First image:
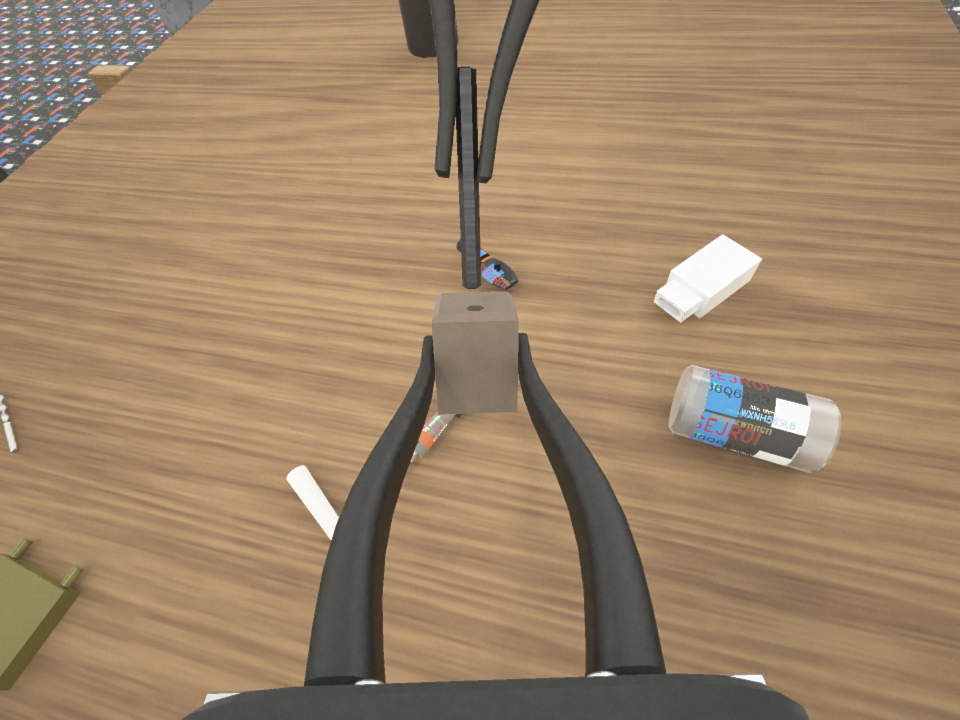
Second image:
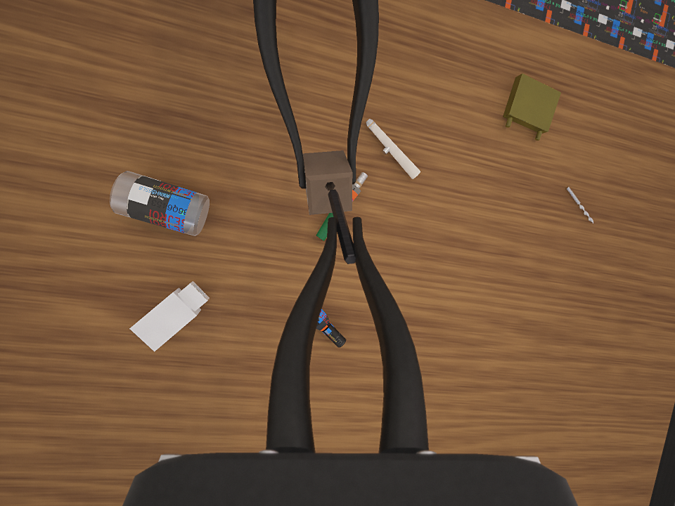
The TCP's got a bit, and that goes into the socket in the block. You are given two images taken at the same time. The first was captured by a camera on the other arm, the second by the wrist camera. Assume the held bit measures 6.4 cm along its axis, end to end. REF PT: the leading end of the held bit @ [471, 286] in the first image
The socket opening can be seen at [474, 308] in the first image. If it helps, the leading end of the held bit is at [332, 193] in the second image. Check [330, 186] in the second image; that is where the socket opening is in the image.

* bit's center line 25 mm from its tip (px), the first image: [469, 211]
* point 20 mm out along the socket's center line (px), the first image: [473, 250]
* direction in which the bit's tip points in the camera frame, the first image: [0.02, 0.90, 0.43]
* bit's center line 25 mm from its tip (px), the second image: [338, 215]
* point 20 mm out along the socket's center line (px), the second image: [334, 202]
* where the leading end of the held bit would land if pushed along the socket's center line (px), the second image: [331, 187]
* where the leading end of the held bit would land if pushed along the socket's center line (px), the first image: [472, 307]
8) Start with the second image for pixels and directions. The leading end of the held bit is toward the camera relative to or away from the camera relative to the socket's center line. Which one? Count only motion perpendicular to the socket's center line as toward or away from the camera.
away
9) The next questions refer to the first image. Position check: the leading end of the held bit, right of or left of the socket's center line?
left
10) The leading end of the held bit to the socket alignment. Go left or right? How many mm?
1 mm right
